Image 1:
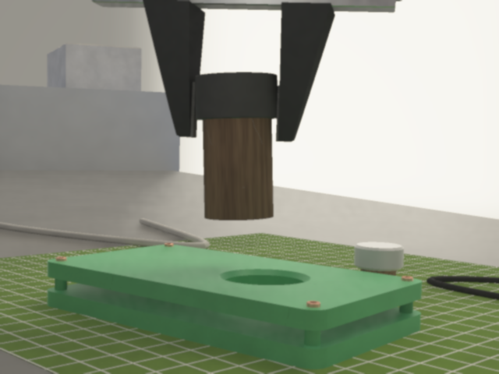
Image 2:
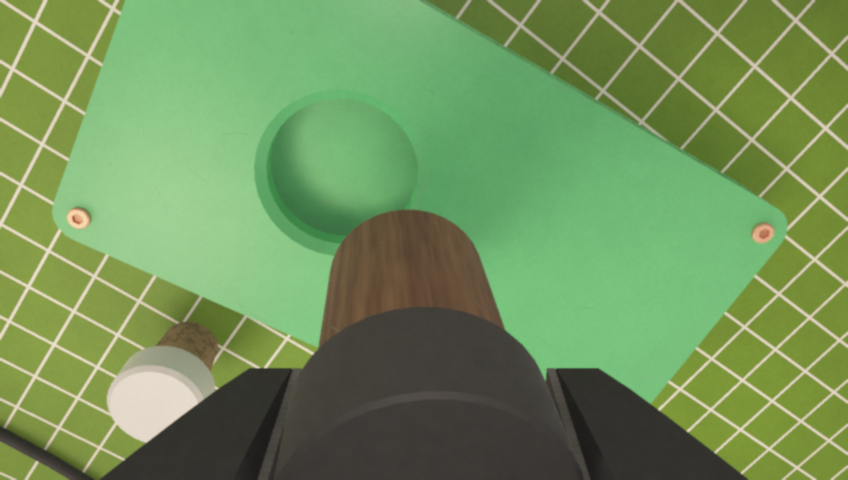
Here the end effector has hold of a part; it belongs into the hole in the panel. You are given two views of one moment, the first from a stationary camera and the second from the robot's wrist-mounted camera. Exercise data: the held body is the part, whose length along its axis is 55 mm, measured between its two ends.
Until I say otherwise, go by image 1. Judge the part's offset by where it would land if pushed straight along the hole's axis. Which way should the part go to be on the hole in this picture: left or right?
right
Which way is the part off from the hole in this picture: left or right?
left
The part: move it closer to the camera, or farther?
Closer
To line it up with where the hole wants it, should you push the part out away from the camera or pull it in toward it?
Pull in
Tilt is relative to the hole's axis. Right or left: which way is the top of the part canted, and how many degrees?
Left, 2.3 degrees
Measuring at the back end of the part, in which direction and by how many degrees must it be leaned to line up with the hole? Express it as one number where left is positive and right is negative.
-2.3°
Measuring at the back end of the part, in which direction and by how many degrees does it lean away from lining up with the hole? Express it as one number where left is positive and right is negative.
+2.3°
